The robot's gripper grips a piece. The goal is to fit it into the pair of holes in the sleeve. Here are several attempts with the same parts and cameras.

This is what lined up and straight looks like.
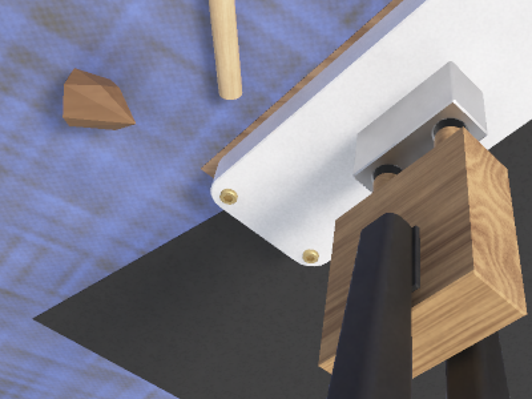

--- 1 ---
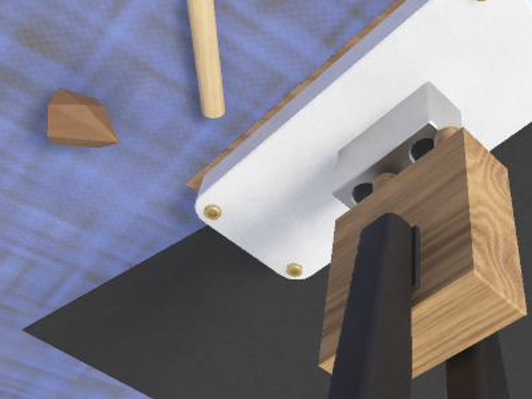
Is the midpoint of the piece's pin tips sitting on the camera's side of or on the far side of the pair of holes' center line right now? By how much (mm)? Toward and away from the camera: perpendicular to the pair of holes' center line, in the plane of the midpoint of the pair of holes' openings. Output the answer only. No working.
Camera's side, 5.2 mm
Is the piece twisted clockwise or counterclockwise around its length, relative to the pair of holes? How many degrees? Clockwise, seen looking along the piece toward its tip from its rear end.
0°
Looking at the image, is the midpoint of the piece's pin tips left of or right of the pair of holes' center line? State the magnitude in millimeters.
Right, 5.0 mm
